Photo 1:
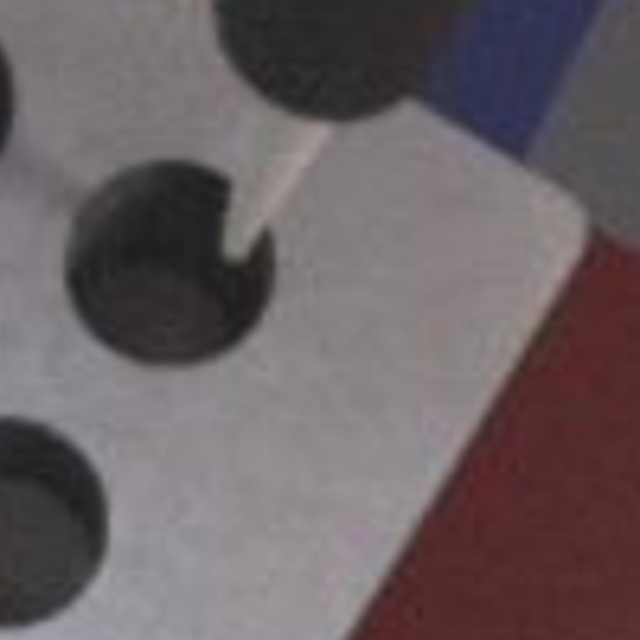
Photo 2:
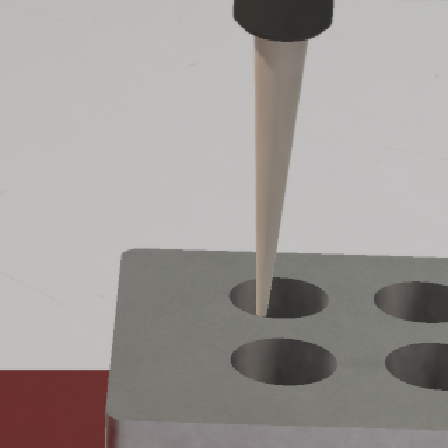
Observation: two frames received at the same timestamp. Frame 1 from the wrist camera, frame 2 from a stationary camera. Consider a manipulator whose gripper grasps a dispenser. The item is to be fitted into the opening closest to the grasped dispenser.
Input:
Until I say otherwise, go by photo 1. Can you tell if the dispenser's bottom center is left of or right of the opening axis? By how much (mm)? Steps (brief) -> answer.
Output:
Bottom at [233, 248], opening at [170, 263]
Gap along the axis ≈ 7.4 mm
Pushed straight in, it lands at [225, 269]
Its miss has a component of 55.4 px right
Scale that way ≈ 15.51 px/mm
Offset = 55.4 / 15.51 = 3.6 mm
Answer: 3.6 mm right

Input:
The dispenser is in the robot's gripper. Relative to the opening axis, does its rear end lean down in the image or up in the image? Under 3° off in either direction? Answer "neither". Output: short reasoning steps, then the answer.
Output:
Bottom at [233, 248]
30 mm back along its center line: [300, 86]
If it were straight, that would be at [274, 144]
The difference has a component of 59.0 px up in the image
At about 18.51 px/mm, that's 59.0 / 18.51 = 3.2 mm
Its rear end leans asin(3.2 / 30) = 6° that way, so its bottom points down in the image
Answer: Up

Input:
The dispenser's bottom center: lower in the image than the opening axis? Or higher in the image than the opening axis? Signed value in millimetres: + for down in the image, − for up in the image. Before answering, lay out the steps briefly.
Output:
Bottom at [233, 248], opening at [170, 263]
Gap along the axis ≈ 7.4 mm
Pushed straight in, it lands at [225, 269]
Its miss has a component of 6.1 px down in the image
Scale that way ≈ 15.22 px/mm
Offset = 6.1 / 15.22 = 0.4 mm
Answer: 0.4

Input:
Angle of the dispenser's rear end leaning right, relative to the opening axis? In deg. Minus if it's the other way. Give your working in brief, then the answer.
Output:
Bottom at [233, 248]
30 mm back along its center line: [300, 86]
If it were straight, that would be at [274, 144]
The difference has a component of 27.7 px right
At about 18.94 px/mm, that's 27.7 / 18.94 = 1.5 mm
Its rear end leans asin(1.5 / 30) = 3° that way, so its bottom points left
Answer: 3
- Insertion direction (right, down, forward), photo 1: [0.00, 0.36, 0.93]
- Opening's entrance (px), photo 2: [283, 361]
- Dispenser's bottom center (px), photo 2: [261, 313]
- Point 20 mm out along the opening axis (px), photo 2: [291, 218]
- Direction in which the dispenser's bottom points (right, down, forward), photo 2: [-0.04, 0.88, 0.47]
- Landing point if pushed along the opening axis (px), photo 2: [259, 366]

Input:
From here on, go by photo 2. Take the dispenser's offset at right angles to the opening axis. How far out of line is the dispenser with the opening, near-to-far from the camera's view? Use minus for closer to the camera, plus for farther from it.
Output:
-1.8 mm

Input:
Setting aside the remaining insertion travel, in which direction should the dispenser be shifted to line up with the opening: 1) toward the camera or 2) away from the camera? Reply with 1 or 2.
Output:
2
